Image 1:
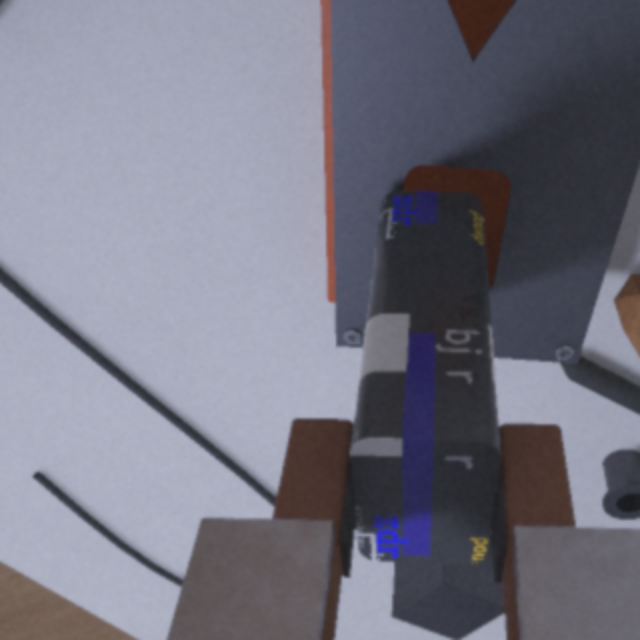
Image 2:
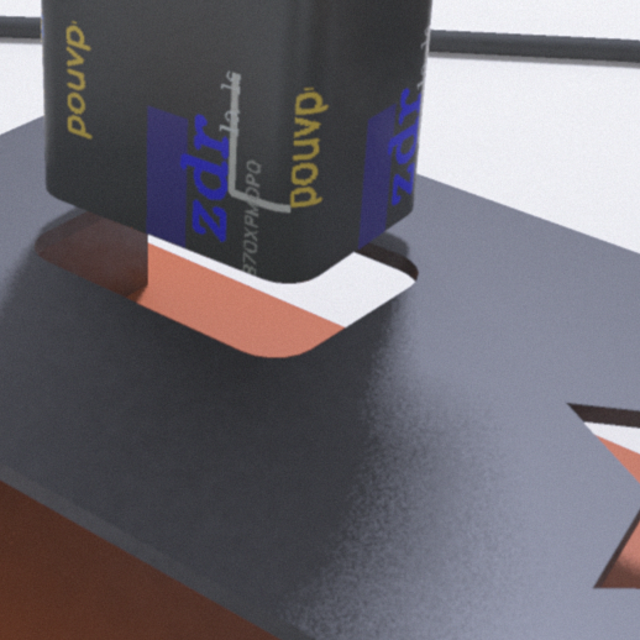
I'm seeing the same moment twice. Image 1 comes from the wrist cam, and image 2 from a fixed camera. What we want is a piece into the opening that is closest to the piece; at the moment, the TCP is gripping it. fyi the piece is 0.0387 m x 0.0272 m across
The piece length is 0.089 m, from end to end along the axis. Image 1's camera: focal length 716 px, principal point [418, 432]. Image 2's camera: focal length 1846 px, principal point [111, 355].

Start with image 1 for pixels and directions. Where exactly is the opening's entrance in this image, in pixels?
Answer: [451, 235]

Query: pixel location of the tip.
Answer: [430, 255]

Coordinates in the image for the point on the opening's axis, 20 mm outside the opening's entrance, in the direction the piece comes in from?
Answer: [452, 276]

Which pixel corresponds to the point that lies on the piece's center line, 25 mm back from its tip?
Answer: [429, 309]

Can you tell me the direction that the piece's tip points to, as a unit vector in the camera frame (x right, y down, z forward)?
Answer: [0.03, -0.72, 0.69]

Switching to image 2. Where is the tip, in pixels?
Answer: [227, 195]

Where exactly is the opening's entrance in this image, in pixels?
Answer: [223, 257]

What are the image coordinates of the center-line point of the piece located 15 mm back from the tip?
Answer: [231, 79]

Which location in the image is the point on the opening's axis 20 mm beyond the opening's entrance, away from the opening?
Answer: [226, 100]

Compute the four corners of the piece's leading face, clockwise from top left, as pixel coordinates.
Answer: [29, 189], [170, 113], [428, 202], [295, 293]

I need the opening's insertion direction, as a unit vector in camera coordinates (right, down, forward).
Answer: [0.02, 0.85, 0.53]

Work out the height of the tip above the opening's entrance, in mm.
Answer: 4.5

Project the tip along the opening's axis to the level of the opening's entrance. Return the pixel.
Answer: [226, 229]

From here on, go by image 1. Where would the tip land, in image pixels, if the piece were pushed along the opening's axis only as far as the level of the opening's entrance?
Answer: [430, 246]

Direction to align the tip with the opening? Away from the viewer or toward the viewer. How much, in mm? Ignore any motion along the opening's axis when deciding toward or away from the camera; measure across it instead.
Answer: 3.7 mm toward

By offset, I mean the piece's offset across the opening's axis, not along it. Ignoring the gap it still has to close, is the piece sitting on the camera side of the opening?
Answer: No

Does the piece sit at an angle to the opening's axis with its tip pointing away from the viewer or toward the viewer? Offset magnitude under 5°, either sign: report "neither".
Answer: neither

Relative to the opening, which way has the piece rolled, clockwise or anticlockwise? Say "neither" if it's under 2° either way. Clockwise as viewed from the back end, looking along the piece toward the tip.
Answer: Anticlockwise

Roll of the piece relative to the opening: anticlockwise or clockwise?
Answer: Anticlockwise

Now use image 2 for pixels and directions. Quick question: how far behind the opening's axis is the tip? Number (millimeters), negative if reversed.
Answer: 7.0

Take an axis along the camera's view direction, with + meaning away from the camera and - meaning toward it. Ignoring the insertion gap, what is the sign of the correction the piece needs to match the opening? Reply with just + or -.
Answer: -
